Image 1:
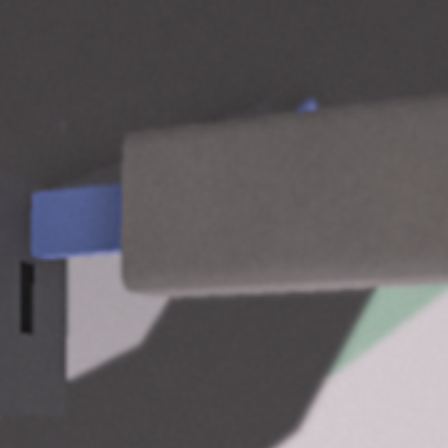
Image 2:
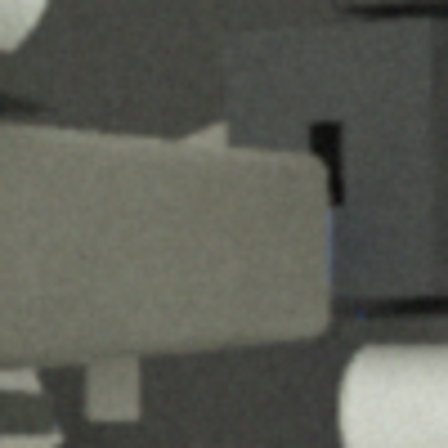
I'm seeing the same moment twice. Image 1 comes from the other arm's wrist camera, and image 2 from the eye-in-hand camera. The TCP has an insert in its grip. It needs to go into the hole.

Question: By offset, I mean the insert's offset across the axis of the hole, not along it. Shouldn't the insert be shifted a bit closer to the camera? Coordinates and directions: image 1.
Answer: Yes
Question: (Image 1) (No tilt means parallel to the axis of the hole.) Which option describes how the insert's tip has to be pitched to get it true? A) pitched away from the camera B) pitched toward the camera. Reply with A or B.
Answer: B
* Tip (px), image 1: (37, 226)
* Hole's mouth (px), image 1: (27, 298)
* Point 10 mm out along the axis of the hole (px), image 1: (134, 293)
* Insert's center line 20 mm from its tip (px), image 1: (253, 207)
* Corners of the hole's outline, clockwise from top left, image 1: (20, 260), (34, 264), (33, 335), (19, 332)
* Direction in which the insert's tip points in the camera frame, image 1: [-0.82, -0.03, 0.58]
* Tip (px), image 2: (319, 248)
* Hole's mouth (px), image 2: (326, 163)
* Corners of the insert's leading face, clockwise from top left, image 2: (306, 211), (331, 210), (332, 284), (307, 285)
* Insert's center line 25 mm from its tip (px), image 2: (201, 248)
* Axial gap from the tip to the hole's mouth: 0.7 mm
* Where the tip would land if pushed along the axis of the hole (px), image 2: (323, 247)
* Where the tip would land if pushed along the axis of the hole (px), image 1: (29, 226)
